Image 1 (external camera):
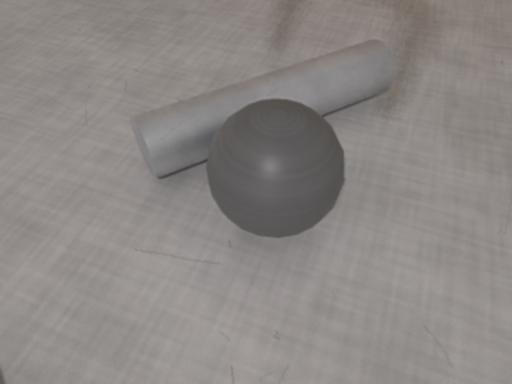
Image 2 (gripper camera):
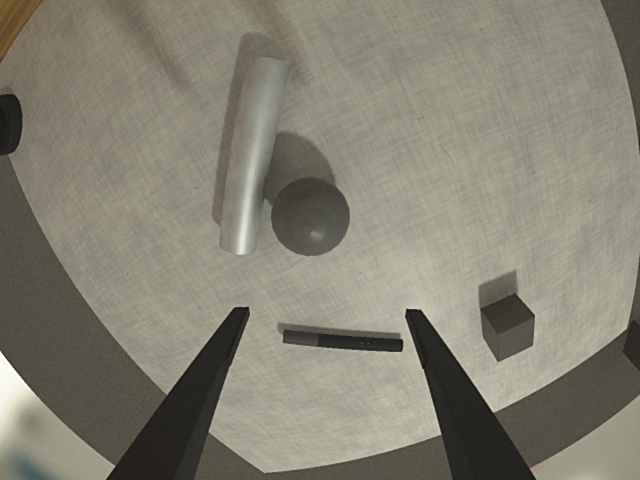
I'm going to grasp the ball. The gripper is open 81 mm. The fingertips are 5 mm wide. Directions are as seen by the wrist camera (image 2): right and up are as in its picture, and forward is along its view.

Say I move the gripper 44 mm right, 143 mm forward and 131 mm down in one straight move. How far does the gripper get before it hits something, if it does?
All the way

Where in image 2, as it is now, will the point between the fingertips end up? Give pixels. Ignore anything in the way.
[363, 394]
